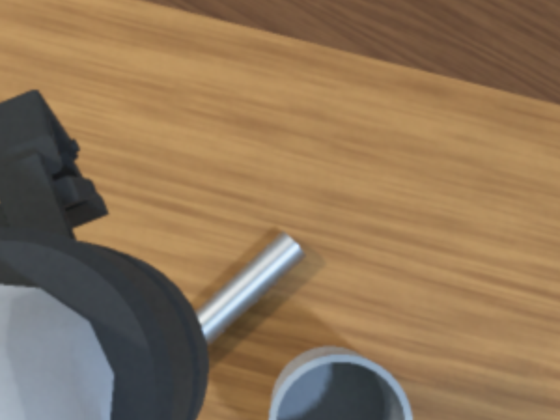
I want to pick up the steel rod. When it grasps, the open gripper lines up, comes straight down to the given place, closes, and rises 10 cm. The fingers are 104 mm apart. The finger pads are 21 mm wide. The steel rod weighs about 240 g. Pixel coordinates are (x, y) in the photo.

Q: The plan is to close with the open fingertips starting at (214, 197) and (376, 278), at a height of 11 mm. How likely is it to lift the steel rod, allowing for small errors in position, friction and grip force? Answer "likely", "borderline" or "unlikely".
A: borderline
